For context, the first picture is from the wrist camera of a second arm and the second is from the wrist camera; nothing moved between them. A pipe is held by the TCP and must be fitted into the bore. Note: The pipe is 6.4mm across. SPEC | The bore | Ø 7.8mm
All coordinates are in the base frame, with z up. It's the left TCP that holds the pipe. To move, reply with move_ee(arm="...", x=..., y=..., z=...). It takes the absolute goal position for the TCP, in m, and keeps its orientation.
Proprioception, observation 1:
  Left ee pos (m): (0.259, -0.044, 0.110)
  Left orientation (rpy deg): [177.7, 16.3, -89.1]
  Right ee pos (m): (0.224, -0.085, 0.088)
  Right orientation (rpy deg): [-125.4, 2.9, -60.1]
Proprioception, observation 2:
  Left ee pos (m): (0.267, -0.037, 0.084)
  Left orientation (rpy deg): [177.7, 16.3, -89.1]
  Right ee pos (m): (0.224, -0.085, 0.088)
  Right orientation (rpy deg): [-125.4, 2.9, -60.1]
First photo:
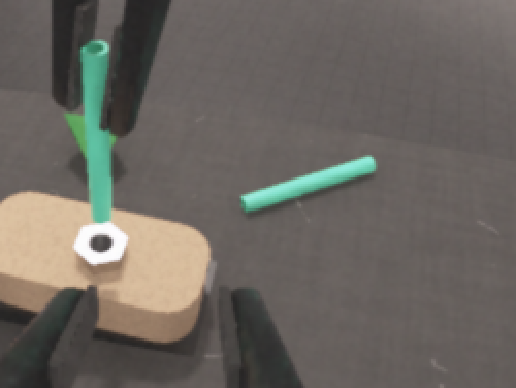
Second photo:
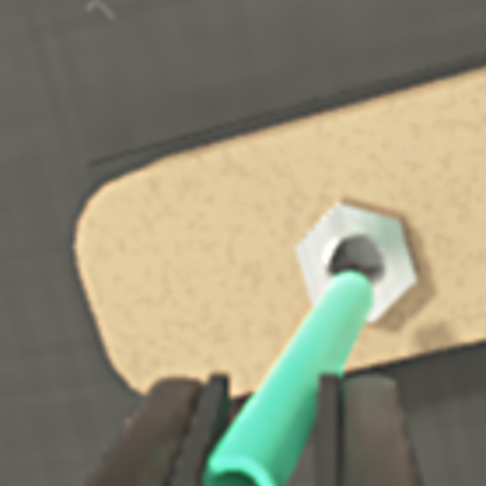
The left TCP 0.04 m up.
move_ee(arm="left", x=0.267, y=-0.037, z=0.124)
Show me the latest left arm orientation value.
[177.7, 16.3, -89.1]
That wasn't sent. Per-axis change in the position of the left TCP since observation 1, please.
(0.008, 0.007, -0.026)
